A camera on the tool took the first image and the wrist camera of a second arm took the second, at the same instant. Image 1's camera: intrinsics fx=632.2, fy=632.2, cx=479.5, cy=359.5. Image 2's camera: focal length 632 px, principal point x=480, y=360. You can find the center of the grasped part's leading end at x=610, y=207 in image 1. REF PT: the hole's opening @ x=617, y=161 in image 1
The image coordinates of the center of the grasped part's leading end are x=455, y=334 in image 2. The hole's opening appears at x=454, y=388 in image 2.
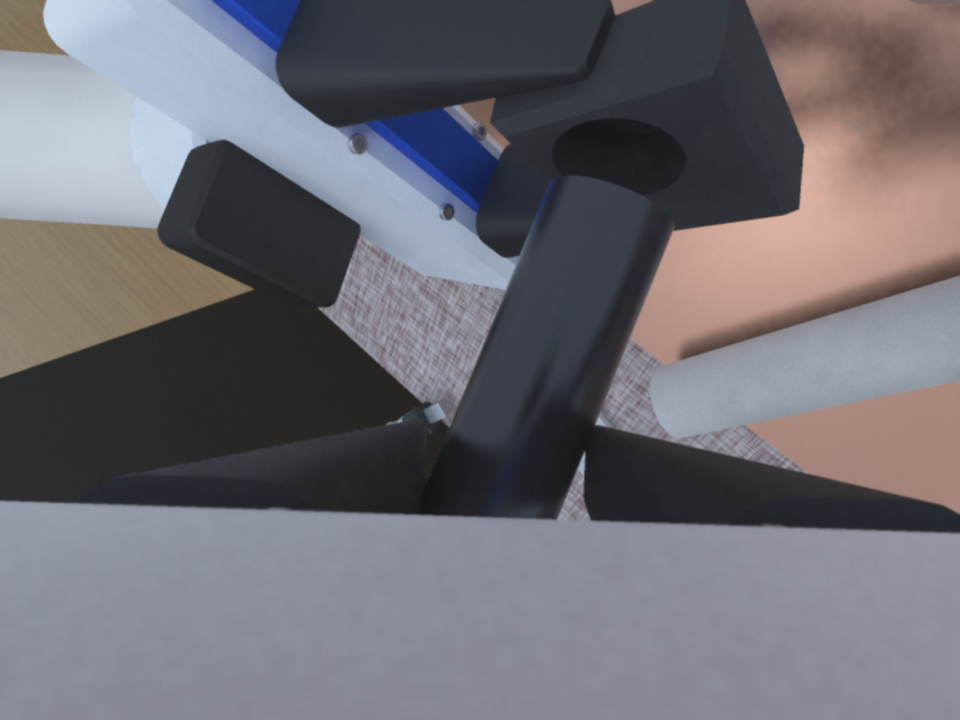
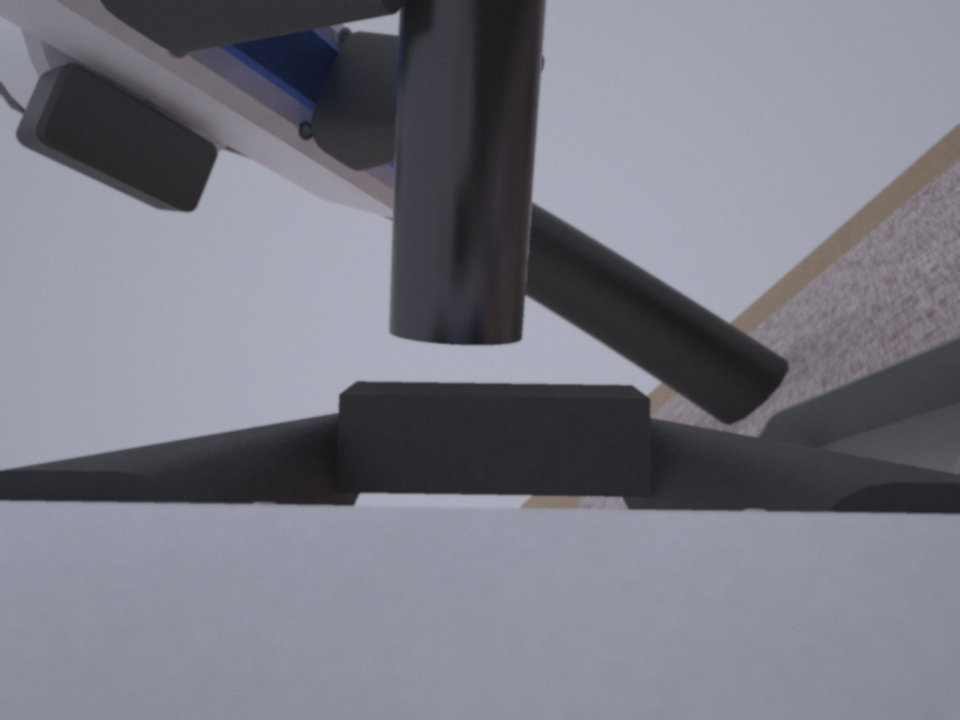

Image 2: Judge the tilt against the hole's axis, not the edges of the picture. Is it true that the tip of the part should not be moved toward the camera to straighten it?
No
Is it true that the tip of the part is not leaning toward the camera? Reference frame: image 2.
Yes
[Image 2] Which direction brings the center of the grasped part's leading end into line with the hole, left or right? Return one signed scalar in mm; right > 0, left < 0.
-0.1
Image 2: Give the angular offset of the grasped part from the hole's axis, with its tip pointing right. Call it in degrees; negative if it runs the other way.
-2.0
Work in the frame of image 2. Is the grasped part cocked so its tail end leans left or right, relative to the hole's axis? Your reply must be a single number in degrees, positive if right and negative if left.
2.0
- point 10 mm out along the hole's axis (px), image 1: x=609, y=209
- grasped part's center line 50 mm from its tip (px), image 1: x=505, y=466
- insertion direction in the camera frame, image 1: [0.20, -0.95, 0.25]
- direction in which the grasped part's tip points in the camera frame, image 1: [0.38, -0.93, 0.03]
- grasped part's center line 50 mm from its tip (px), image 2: x=471, y=32
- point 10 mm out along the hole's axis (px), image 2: x=455, y=332
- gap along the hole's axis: 9.6 mm
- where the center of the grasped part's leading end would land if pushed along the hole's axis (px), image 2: x=454, y=388
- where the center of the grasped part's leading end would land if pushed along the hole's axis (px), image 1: x=617, y=161
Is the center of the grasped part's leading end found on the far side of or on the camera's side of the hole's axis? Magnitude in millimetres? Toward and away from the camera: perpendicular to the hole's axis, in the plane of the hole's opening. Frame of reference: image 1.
far side, 0.1 mm
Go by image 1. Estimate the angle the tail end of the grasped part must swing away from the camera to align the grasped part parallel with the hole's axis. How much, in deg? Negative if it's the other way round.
-10.9
